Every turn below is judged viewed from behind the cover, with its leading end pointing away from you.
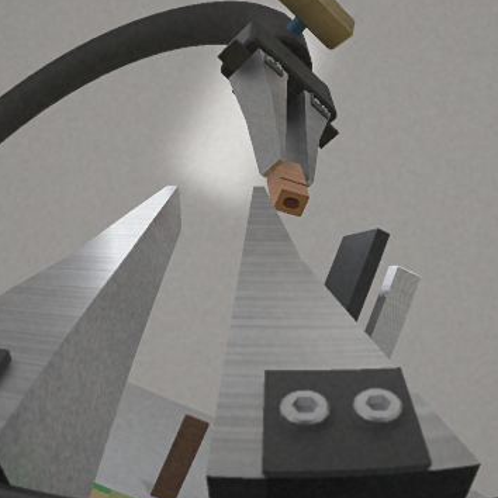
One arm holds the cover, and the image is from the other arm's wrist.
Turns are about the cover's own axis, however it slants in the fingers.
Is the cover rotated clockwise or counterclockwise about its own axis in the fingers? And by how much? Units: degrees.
Clockwise, 22.7°
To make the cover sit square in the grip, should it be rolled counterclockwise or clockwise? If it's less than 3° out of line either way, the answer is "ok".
Counterclockwise
